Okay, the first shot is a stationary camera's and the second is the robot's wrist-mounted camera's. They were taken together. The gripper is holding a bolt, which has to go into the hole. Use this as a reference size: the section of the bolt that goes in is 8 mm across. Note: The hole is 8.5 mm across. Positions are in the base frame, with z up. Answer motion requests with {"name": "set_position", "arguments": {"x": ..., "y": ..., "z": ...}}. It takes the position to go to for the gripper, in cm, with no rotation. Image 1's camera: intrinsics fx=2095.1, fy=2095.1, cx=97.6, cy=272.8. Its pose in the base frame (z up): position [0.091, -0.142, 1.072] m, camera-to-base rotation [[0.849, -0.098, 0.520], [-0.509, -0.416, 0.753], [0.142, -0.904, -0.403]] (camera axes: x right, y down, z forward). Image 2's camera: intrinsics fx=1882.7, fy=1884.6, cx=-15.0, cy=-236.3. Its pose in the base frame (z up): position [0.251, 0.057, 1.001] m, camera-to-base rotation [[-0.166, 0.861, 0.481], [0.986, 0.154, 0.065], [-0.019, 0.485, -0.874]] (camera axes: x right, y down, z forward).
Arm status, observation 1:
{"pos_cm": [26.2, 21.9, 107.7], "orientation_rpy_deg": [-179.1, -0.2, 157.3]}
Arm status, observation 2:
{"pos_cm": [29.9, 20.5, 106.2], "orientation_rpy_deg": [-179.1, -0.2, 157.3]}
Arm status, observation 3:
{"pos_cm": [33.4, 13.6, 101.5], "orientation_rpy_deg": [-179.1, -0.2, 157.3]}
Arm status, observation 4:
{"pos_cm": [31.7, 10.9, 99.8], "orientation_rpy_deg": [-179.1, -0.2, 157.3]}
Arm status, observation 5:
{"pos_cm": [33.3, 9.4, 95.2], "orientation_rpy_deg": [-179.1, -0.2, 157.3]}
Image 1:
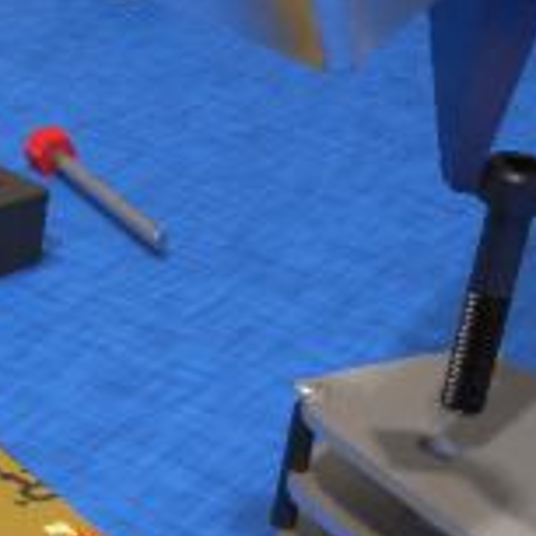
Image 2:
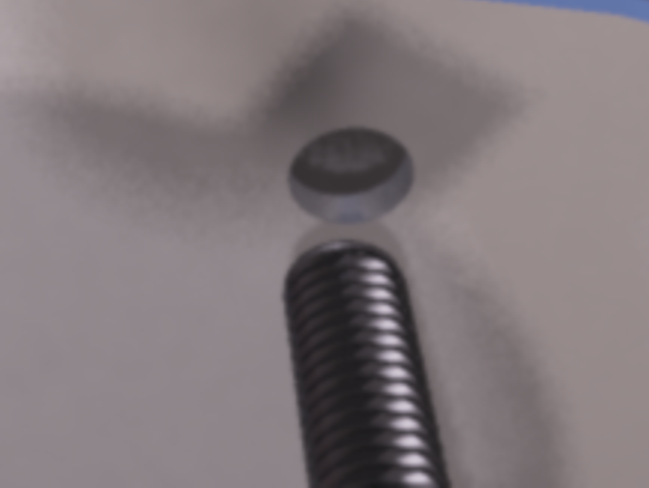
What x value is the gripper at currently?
33.3
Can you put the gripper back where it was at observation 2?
{"name": "set_position", "arguments": {"x": 29.9, "y": 20.5, "z": 106.2}}
